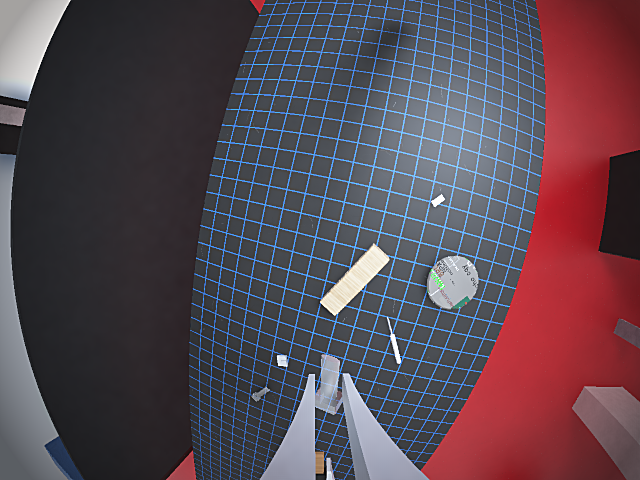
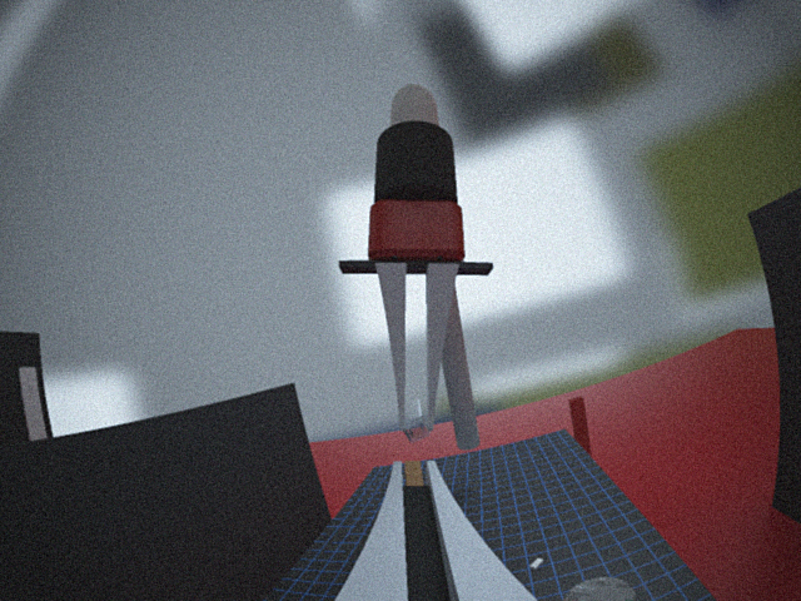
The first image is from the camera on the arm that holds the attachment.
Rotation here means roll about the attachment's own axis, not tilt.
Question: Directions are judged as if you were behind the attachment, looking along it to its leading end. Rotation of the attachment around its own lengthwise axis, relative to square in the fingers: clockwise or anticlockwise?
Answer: clockwise
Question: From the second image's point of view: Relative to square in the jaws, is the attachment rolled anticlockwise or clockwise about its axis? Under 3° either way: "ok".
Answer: anticlockwise
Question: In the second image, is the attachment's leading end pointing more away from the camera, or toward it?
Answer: toward
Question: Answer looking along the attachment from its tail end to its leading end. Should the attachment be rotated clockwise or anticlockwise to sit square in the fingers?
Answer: anticlockwise
